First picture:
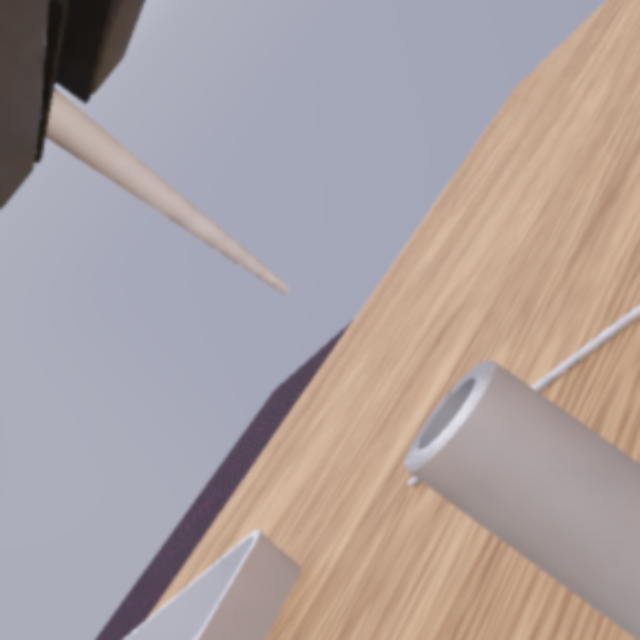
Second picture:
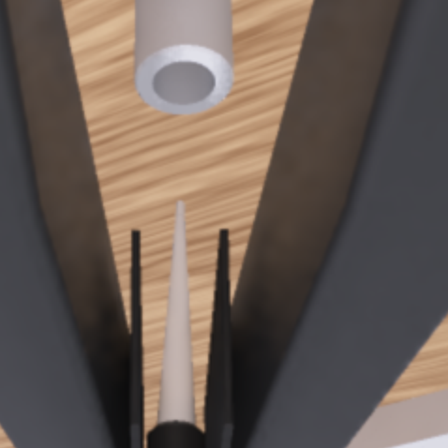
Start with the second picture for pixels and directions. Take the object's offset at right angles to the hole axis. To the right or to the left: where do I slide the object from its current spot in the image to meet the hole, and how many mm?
To the right, 0.7 mm

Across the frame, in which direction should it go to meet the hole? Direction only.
right

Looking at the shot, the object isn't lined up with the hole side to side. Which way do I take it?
Right
